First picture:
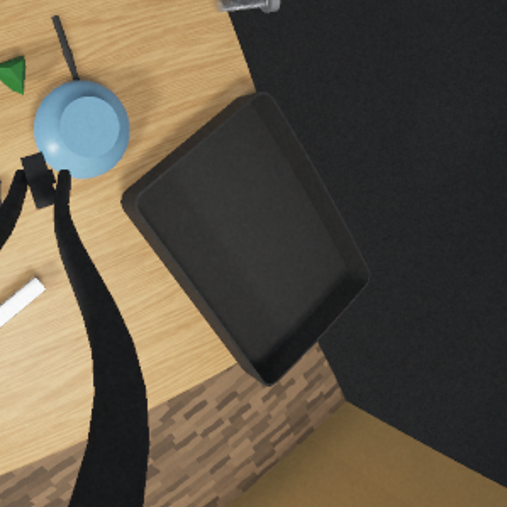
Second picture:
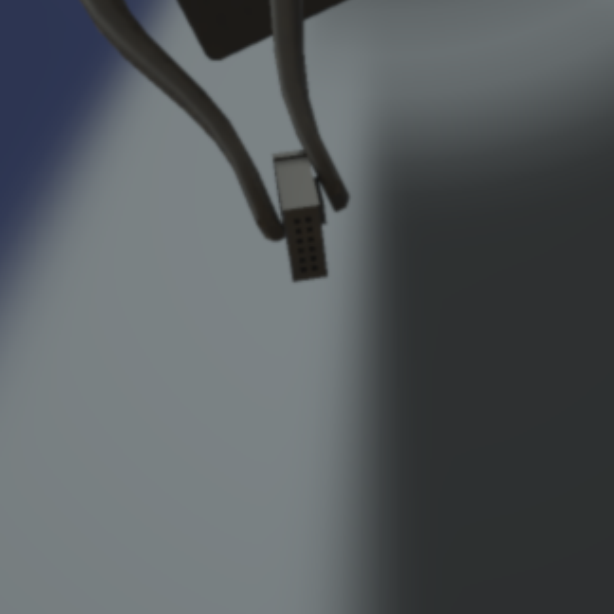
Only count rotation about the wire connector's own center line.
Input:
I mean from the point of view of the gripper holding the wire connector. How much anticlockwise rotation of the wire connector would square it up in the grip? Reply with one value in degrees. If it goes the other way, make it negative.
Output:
-18
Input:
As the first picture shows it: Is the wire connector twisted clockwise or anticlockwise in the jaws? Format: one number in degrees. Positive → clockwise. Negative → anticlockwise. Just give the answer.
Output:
-18
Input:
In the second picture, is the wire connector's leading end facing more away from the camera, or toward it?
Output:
Toward
